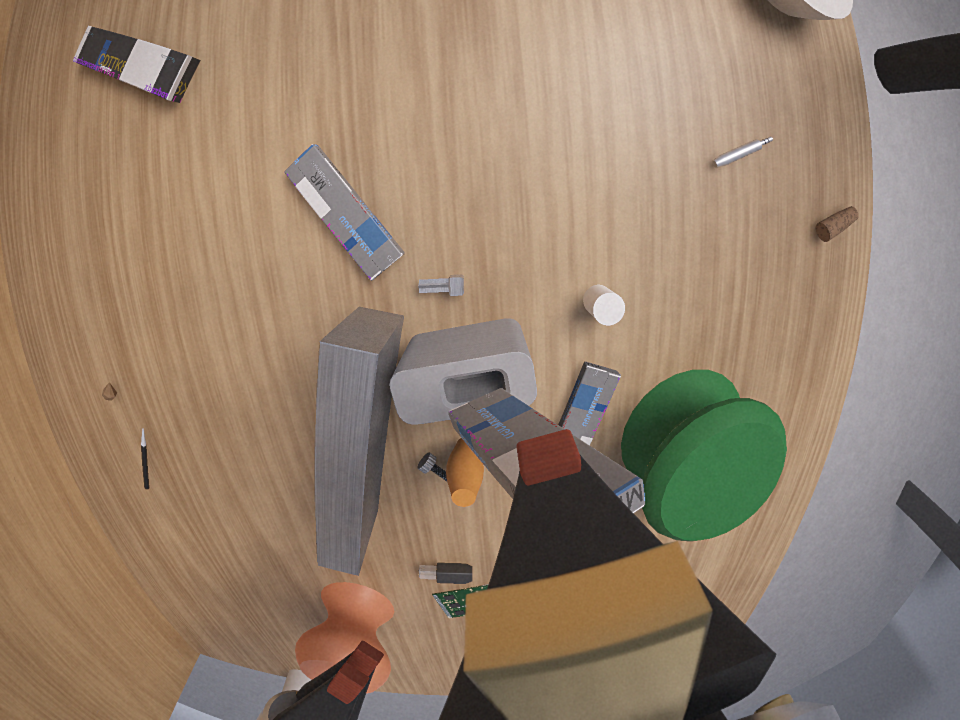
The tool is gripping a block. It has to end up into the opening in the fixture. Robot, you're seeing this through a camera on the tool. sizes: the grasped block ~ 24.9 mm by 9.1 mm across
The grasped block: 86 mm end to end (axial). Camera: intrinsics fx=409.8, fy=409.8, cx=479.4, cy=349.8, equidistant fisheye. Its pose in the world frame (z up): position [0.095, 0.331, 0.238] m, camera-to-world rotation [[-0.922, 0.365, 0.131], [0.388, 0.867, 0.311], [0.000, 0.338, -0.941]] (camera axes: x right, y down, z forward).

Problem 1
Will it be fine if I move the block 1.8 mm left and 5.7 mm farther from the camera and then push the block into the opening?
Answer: Not yet. Tilt the block's back end 19.5° left and 9.7° farther from the camera, pivoting on its tip. Twist it 6.2° clockwise, as seen from its back end. Then make that move, and push it straight in.

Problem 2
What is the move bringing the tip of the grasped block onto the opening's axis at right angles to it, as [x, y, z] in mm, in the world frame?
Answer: [4.0, 4.5, 0.0]

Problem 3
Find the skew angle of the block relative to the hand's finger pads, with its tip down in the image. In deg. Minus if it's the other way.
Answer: 2.9

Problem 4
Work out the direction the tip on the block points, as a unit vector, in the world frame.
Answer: [0.37, 0.01, -0.93]

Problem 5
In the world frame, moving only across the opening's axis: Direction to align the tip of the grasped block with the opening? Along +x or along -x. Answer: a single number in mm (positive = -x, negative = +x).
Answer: -4.0

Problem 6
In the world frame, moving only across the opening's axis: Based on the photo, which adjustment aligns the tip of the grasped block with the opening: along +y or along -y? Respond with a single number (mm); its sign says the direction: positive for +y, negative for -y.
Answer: 4.5

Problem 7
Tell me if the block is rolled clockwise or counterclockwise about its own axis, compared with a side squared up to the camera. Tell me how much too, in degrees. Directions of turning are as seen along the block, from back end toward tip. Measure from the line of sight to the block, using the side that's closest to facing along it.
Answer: 26.5° clockwise

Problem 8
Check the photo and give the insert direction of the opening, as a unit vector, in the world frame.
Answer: [0.00, 0.00, -1.00]

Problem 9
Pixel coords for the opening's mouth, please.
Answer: (474, 389)

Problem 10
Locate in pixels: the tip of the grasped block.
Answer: (478, 408)

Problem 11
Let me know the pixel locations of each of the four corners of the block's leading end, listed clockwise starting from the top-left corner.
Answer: (448, 411), (501, 388), (506, 405), (454, 428)

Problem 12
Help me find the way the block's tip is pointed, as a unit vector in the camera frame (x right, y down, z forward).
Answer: [-0.34, -0.17, 0.93]

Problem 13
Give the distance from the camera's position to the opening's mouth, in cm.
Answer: 19.7 cm

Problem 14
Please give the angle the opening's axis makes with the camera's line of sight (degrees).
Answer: 25.2

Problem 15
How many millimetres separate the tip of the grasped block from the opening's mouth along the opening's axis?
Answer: 30.5 mm

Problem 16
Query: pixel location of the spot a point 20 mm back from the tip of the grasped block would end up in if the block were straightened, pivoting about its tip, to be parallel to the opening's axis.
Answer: (478, 434)

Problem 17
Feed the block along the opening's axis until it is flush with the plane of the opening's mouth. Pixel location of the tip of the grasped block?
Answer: (478, 378)
